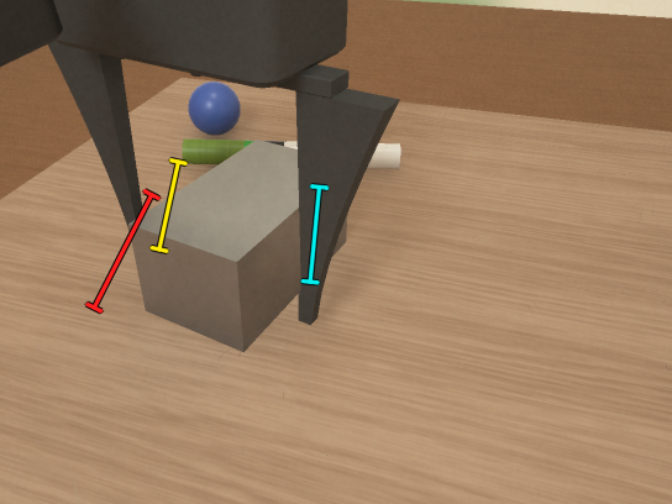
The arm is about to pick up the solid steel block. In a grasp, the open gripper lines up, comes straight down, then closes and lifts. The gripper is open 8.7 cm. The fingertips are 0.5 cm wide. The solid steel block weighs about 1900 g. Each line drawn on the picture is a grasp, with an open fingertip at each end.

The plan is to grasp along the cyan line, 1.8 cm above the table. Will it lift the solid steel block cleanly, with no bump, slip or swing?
No.
